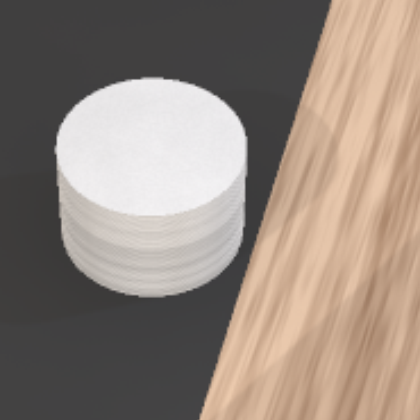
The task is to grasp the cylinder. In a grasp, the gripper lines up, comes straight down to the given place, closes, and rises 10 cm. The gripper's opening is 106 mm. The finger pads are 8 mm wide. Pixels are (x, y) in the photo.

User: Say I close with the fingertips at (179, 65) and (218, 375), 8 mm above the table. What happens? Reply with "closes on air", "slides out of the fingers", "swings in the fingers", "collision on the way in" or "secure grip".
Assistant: secure grip
